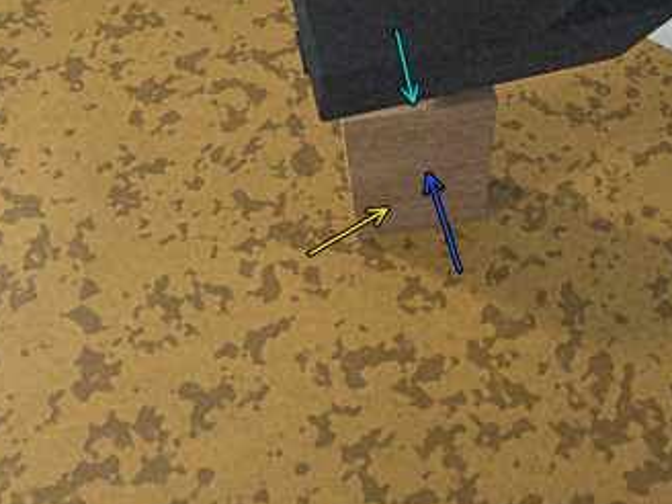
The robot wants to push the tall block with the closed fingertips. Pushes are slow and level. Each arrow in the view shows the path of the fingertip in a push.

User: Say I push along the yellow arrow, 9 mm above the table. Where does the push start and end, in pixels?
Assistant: From (310, 253) to (386, 209)

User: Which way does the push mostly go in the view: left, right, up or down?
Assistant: right

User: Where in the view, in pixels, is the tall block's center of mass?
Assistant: (414, 147)

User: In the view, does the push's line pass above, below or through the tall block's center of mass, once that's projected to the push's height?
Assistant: Through it

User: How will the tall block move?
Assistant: It slides along with almost no turn.
